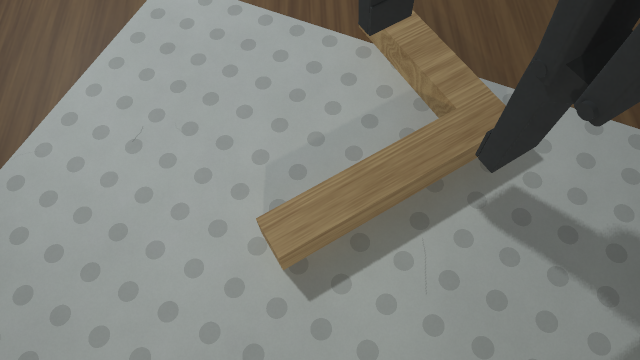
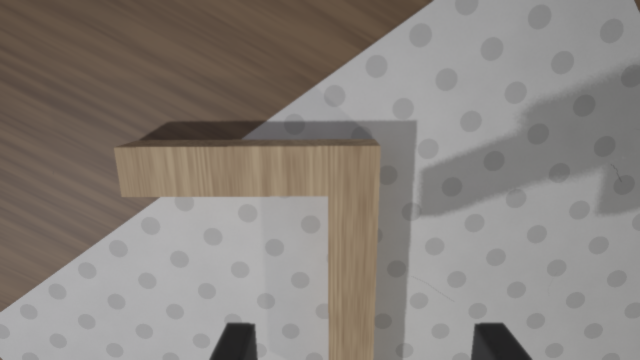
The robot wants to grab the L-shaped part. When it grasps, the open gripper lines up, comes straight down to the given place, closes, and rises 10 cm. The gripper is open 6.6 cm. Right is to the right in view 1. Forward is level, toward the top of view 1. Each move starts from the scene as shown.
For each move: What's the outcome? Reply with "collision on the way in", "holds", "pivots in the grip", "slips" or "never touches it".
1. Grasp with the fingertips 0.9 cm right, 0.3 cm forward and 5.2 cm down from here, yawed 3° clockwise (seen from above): never touches it
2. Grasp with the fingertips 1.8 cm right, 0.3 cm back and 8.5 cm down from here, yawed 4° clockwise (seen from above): collision on the way in
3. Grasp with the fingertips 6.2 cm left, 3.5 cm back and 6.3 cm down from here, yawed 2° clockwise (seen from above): holds
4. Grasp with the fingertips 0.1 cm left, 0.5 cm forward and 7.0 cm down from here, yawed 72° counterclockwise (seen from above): collision on the way in
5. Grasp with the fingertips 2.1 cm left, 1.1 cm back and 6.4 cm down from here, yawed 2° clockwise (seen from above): holds
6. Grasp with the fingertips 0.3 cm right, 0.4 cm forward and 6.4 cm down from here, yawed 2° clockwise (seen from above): holds
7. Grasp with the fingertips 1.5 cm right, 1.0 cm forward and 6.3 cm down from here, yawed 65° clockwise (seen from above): collision on the way in
